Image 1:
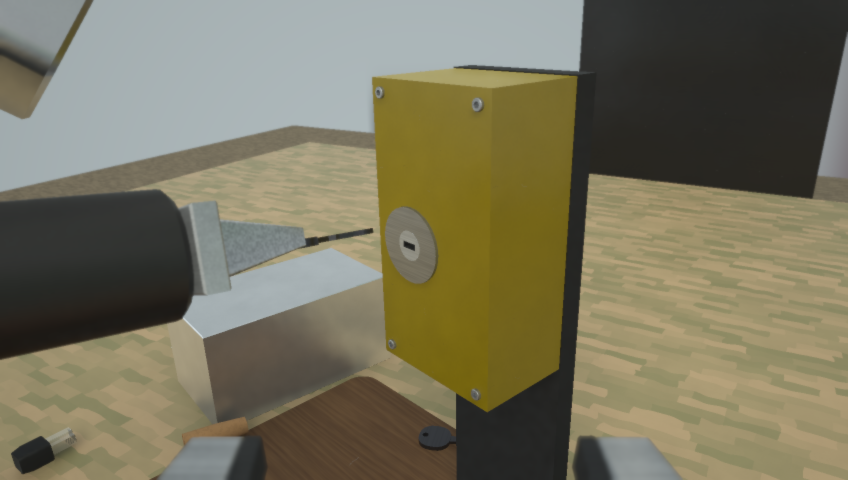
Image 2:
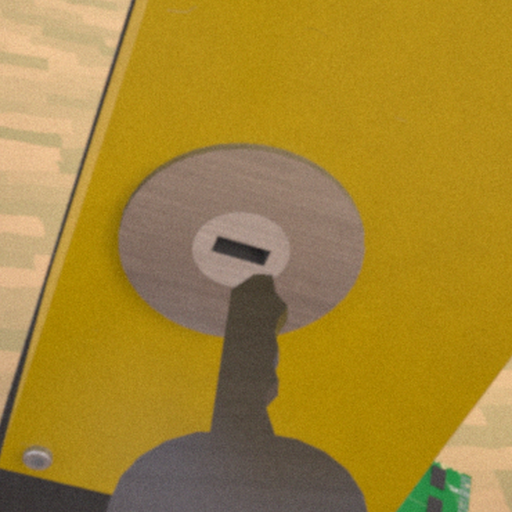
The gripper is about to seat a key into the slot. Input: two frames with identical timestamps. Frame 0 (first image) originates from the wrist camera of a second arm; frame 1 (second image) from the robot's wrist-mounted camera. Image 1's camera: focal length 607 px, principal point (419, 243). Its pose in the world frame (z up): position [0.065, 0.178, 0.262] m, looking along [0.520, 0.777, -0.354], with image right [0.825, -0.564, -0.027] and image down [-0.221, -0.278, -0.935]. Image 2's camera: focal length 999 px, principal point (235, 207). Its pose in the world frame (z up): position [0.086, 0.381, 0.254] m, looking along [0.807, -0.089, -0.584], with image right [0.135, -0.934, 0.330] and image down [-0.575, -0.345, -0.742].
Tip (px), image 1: (371, 230)
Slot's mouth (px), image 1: (409, 245)
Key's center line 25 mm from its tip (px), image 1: (311, 241)
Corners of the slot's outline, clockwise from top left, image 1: (403, 240), (415, 244), (415, 251), (403, 246)
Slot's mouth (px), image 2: (241, 250)
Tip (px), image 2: (263, 281)
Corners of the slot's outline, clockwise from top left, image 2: (217, 235), (271, 250), (264, 266), (210, 250)
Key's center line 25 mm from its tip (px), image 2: (245, 453)
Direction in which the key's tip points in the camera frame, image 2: [0.09, -0.53, 0.84]
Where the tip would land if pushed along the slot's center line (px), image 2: (264, 187)
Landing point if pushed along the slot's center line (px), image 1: (407, 220)
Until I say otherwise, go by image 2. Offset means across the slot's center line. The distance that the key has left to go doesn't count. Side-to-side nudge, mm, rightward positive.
-2.7 mm
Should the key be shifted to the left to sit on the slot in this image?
Yes
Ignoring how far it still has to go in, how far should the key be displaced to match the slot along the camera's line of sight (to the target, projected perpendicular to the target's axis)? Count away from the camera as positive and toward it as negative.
+10.2 mm
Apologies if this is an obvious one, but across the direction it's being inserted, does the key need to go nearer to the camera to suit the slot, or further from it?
further
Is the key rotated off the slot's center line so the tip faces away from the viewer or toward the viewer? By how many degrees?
Away, 5.1°
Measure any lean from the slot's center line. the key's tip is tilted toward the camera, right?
no
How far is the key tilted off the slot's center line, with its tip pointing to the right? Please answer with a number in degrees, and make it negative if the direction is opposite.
3.2
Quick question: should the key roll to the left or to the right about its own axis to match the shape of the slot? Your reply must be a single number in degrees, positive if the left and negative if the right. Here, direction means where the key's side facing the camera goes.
-19.2
